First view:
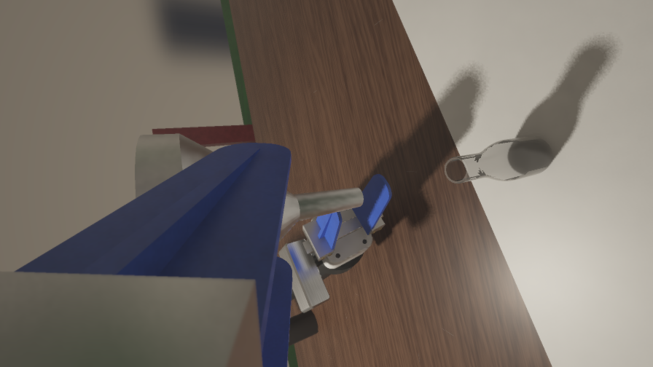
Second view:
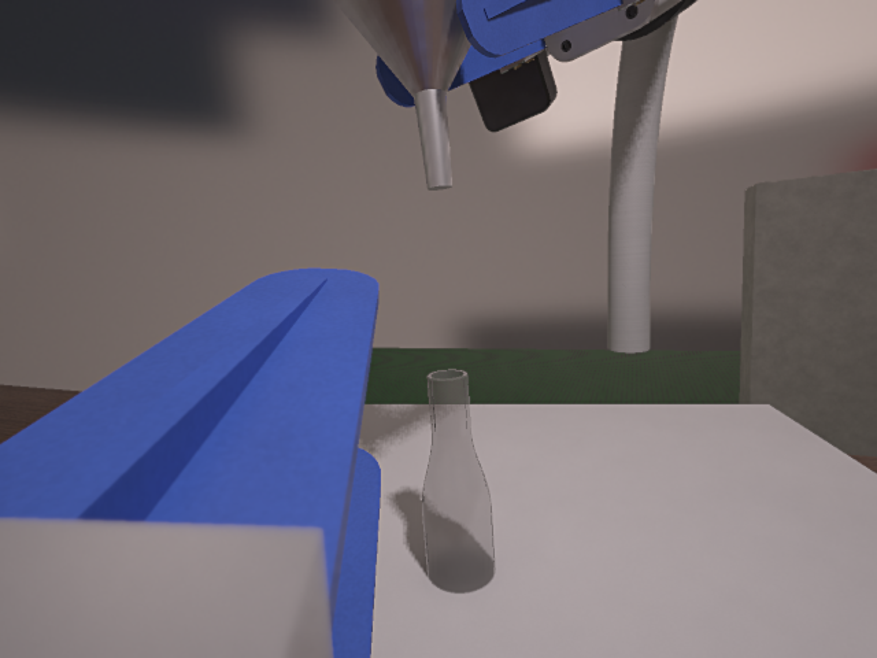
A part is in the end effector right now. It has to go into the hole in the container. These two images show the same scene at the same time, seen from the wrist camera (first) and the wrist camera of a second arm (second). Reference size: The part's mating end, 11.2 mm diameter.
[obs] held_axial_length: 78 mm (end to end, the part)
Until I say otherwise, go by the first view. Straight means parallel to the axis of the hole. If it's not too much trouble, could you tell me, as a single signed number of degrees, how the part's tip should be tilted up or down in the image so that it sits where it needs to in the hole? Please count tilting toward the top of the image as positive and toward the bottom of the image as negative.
+2°

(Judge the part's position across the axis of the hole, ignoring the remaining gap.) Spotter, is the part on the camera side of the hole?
No

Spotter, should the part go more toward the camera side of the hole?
Yes

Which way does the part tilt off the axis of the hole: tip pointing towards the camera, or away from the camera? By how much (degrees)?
Towards, 1°

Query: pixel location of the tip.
(357, 197)

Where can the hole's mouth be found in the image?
(455, 170)

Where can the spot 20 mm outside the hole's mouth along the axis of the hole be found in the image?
(431, 175)

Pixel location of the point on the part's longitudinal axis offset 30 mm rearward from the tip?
(296, 207)

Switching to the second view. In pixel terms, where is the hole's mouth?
(447, 374)

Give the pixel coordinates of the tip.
(439, 188)

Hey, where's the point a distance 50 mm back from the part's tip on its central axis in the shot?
(423, 34)

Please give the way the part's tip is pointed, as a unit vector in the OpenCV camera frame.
[0.11, 0.98, 0.15]

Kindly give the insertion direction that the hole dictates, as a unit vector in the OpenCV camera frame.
[0.07, 0.99, 0.14]

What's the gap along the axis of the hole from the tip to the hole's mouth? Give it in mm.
68.2 mm

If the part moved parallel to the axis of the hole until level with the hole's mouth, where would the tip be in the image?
(453, 376)

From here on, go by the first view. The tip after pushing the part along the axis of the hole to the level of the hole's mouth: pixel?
(453, 176)

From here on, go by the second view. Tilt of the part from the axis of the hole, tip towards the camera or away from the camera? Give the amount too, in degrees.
0°

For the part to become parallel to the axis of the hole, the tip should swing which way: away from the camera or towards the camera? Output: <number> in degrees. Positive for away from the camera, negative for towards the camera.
0

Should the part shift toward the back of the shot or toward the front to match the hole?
Toward the back

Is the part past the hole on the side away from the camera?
No
